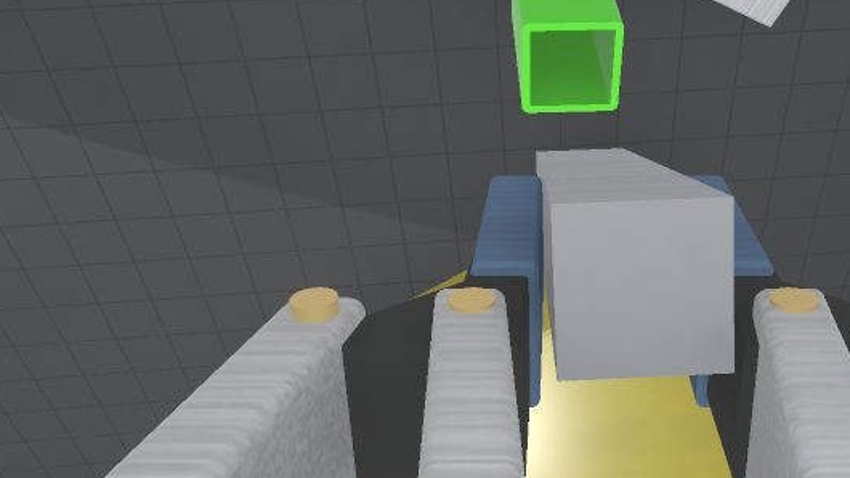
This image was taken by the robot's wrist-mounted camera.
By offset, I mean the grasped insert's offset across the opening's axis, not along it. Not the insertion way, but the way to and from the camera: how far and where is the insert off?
6.8 mm too far from the camera
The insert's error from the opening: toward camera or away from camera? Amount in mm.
Away from camera, 6.8 mm.
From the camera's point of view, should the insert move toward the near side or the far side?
Toward the near side.
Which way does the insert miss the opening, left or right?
left
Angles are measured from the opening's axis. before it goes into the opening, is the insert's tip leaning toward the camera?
no
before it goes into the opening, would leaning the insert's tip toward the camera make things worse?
no
